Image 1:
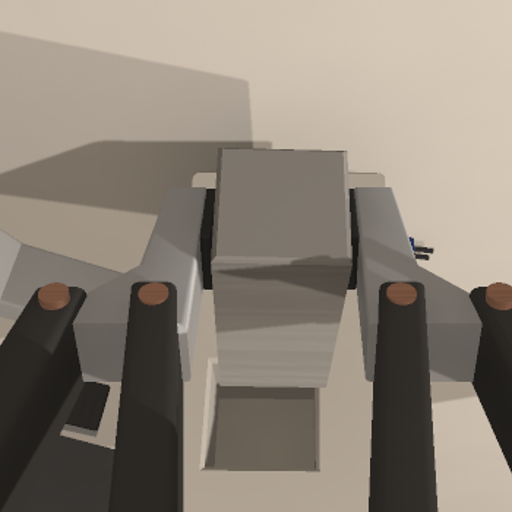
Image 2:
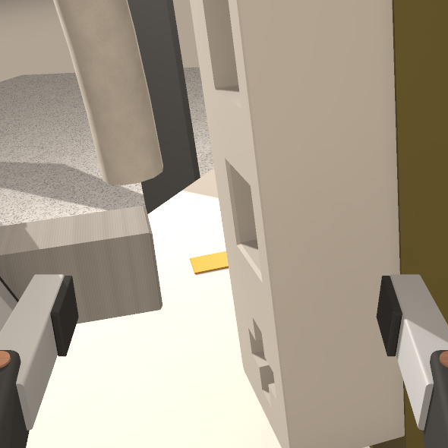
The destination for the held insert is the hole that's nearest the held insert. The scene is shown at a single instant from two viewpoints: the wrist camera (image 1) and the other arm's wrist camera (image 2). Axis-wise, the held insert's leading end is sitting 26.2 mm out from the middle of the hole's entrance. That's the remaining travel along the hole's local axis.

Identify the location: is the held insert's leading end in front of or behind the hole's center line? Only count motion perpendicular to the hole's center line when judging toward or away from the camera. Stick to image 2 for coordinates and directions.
Behind
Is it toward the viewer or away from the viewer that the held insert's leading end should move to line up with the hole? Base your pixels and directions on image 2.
Toward
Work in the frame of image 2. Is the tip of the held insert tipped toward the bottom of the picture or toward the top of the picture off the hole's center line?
Down
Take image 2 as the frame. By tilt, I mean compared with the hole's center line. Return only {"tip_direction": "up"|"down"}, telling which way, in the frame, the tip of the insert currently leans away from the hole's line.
{"tip_direction": "down"}
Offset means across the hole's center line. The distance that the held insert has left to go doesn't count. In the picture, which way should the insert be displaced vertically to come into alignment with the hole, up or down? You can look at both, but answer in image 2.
Up
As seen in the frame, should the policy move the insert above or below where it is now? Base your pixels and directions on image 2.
Above
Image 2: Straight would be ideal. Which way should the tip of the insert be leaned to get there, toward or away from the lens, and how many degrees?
Away from the lens, 2°
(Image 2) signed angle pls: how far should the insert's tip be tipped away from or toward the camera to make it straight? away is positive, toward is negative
+2°
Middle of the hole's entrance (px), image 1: (261, 412)
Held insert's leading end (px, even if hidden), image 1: (273, 338)
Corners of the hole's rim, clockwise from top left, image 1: (211, 361), (315, 362), (315, 467), (204, 466)
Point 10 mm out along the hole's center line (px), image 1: (260, 396)
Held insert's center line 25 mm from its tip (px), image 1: (277, 288)
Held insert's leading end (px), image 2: (154, 255)
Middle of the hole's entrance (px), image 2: (242, 218)
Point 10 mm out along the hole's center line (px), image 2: (208, 225)
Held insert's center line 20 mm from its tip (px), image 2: (83, 266)
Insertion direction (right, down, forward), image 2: [0.96, -0.21, 0.18]
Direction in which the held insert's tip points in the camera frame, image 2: [0.98, -0.15, 0.15]
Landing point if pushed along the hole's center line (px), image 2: (242, 236)
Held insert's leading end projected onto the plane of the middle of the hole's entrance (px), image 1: (276, 385)
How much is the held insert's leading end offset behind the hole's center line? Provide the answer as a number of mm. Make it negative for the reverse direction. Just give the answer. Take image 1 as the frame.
6.5
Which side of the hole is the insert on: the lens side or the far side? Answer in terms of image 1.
the far side
